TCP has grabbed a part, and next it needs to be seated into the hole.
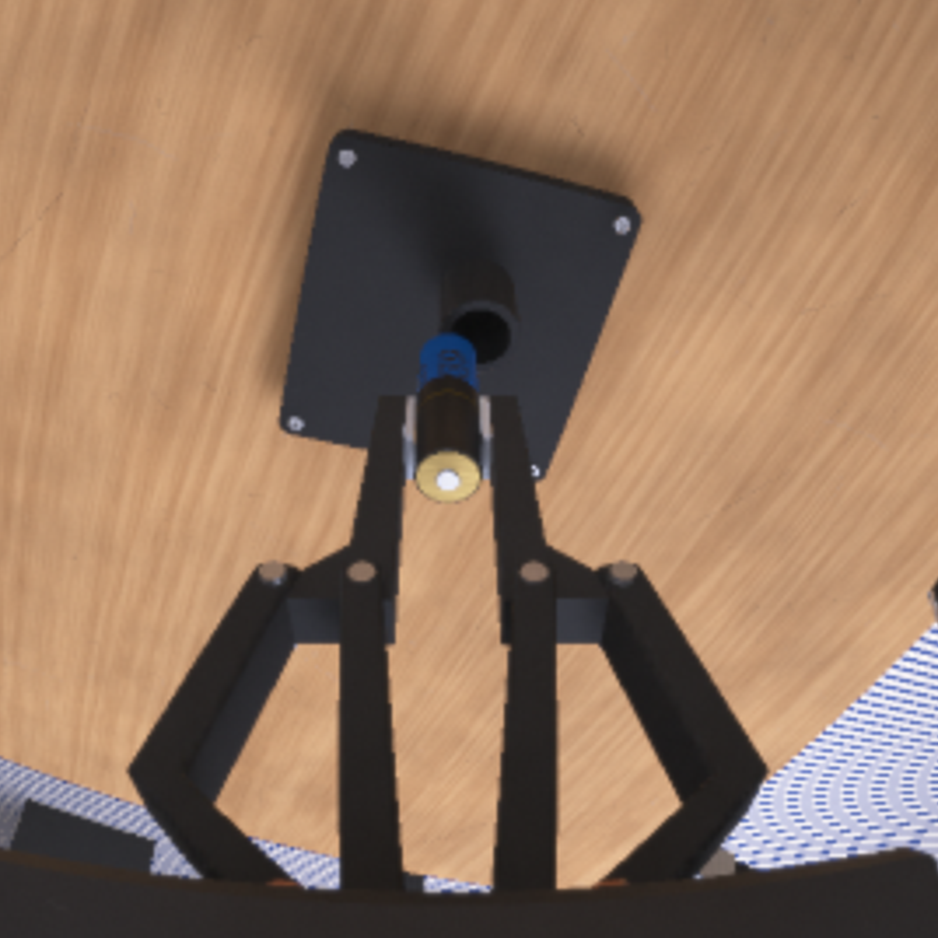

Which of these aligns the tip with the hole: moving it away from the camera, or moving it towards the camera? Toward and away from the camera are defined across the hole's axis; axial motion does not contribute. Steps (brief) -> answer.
Tip at (448, 357), hole at (480, 337)
Gap along the axis ≈ 2.3 mm
Pushed straight in, it lands at (448, 353)
Its miss has a component of 15.4 px away from the camera
Scale that way ≈ 3.42 px/mm
Offset = 15.4 / 3.42 = 4.5 mm
=> Towards
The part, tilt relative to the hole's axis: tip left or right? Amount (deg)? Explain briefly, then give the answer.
Tip at (448, 357)
50 mm back along its center line: (448, 477)
If it were straight, that would be at (448, 477)
The difference has a component of 0.0 px right
At about 4.86 px/mm, that's 0.0 / 4.86 = 0.0 mm
Its rear end leans asin(0.0 / 50) = 0° that way
=> 0°
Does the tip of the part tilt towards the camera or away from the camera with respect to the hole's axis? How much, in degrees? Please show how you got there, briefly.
If it were straight, the part would be seen about 29° from end-on
It's seen about 29° from end-on
Its rear end leans 29 - 29 = 0°
=> 0°
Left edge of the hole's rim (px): (449, 338)
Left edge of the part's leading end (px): (420, 358)
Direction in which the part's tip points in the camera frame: [0.00, -0.54, 0.84]
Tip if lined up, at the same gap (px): (480, 341)
